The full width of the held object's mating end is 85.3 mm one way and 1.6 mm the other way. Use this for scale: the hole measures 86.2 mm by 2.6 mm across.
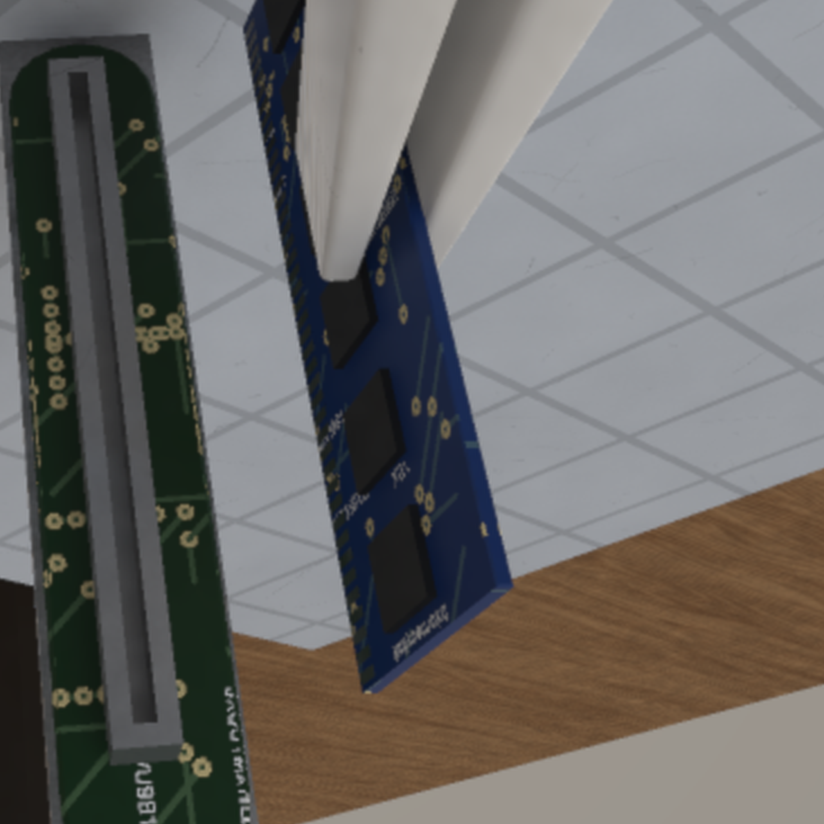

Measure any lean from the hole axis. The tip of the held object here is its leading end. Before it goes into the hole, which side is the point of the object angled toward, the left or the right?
It's angled toward the left.
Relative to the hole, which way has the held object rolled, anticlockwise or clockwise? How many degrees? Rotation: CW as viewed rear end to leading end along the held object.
0.0 degrees
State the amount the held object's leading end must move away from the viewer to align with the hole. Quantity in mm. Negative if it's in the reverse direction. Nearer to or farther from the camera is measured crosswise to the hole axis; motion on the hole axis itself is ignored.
-4.5
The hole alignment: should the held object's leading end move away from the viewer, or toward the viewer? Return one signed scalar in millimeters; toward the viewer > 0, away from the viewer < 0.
4.5
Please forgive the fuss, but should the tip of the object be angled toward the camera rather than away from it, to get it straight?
No
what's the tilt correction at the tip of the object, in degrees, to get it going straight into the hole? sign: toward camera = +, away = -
-2.7°
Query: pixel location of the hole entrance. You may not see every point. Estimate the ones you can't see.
(107, 356)
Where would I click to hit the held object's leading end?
(300, 319)
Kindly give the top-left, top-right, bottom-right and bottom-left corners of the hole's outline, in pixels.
(68, 79), (87, 78), (156, 711), (132, 713)
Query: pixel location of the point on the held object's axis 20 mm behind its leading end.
(363, 222)
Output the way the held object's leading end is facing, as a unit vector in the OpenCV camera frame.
[-0.20, 0.52, 0.83]
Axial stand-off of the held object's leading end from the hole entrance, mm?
9.3 mm
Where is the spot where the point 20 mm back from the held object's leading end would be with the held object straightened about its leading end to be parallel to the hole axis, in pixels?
(330, 222)
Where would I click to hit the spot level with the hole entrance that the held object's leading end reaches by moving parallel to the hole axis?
(289, 357)
